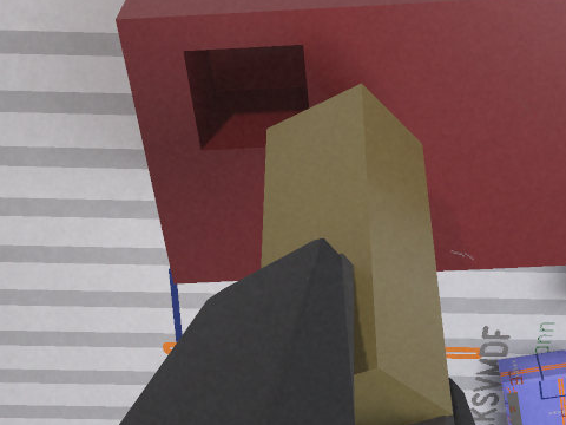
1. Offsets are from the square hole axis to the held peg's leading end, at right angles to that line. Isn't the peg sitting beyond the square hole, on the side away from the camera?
No
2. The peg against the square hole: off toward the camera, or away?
toward the camera
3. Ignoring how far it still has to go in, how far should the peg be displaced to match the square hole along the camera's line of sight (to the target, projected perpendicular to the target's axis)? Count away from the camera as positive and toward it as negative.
+2.8 mm
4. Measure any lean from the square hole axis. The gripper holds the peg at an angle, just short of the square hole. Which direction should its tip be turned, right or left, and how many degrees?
Right, 3 degrees
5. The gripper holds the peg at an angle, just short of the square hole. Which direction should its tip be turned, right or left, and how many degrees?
Right, 3 degrees
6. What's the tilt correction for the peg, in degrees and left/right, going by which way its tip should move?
3° right
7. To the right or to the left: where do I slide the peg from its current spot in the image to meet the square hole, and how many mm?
To the left, 13.7 mm
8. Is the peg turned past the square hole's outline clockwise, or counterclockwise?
counterclockwise
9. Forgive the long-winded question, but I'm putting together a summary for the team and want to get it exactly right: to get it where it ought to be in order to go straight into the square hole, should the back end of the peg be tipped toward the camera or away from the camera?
Toward
